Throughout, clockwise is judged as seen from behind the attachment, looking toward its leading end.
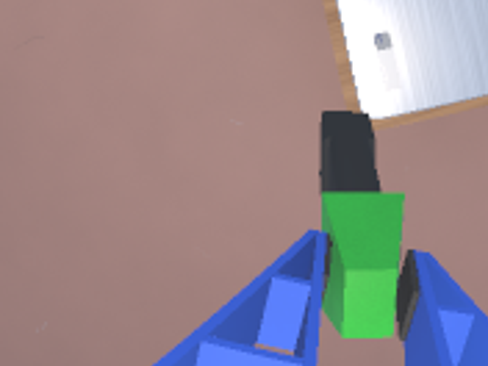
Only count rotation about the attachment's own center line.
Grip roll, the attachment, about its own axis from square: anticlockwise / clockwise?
Anticlockwise

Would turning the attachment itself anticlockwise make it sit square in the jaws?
No
